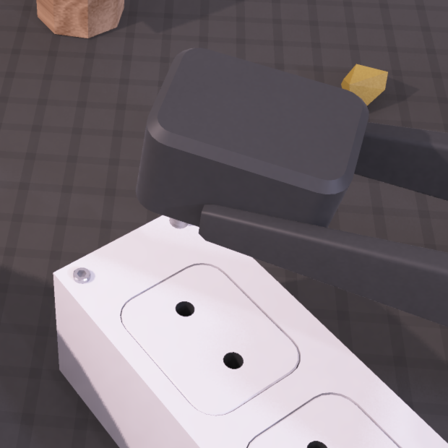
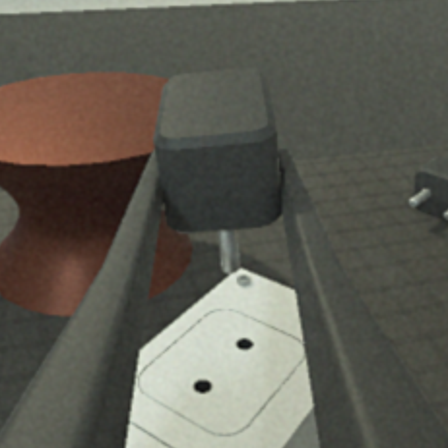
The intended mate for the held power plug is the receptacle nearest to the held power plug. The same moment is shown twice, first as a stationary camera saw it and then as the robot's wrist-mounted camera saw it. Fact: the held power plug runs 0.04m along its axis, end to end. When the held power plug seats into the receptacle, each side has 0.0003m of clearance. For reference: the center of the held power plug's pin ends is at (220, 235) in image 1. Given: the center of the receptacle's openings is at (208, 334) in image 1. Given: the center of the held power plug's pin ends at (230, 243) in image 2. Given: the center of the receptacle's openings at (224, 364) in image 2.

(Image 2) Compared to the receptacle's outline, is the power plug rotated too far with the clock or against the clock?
against
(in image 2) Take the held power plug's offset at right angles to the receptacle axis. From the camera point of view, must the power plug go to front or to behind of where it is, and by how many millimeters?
To front, 2 mm
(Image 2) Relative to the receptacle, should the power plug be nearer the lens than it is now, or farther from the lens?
Nearer
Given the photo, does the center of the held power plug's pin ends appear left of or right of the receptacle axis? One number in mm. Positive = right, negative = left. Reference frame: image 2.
1
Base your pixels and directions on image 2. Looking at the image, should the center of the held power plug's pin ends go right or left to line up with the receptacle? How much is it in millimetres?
Left, 1 mm
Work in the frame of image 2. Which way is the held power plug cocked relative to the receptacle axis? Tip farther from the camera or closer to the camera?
Farther
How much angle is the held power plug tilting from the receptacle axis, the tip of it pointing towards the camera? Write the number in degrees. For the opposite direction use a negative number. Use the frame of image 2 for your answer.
-6
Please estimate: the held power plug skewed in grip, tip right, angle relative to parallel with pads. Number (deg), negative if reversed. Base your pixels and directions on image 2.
6
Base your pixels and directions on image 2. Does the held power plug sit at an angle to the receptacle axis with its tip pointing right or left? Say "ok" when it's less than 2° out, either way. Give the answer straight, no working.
Right
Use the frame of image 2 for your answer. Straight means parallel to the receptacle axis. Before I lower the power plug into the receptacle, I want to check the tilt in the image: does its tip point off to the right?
Yes
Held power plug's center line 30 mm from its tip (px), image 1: (249, 146)
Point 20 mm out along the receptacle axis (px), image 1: (217, 285)
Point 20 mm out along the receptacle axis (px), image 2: (224, 300)
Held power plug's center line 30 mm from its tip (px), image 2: (218, 137)
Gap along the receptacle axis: 35 mm
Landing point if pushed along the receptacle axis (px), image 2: (229, 359)
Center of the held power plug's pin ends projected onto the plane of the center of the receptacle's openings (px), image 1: (203, 328)
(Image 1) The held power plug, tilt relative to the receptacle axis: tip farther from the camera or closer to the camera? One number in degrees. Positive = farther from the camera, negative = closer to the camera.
6
